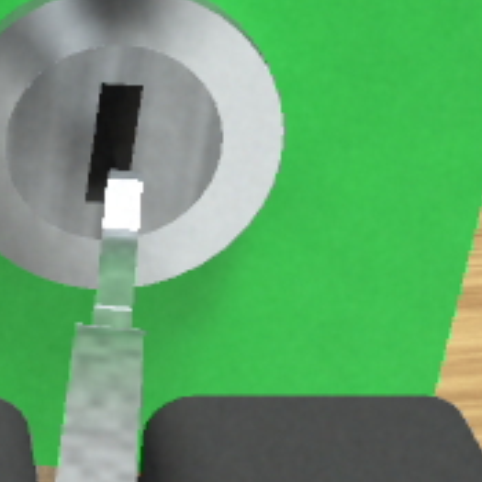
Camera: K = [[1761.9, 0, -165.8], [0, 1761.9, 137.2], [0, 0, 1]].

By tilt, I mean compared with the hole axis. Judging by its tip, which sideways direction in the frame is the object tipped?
Right
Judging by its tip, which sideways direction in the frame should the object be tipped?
Left
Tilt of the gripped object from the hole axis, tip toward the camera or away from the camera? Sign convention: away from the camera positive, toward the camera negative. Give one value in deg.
2.7
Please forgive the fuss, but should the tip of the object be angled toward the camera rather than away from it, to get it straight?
Yes
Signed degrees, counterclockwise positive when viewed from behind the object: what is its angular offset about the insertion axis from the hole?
+3.5
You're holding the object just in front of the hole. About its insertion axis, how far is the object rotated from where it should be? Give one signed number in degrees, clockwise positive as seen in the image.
-3.5°
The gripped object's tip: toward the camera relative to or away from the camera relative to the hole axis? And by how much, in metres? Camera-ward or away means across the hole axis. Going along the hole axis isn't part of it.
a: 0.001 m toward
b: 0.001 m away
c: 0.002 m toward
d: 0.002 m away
d
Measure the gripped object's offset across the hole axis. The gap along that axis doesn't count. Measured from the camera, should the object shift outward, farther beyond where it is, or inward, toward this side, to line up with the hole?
Inward
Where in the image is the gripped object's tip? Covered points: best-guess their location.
(124, 187)
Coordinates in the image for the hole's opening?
(113, 144)
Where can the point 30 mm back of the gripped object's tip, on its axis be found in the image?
(99, 466)
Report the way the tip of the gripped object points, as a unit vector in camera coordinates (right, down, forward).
[0.19, -0.42, 0.89]
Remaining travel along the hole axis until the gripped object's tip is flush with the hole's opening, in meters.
0.003 m
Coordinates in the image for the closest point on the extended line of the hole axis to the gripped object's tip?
(118, 165)
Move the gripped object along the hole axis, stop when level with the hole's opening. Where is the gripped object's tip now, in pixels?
(119, 166)
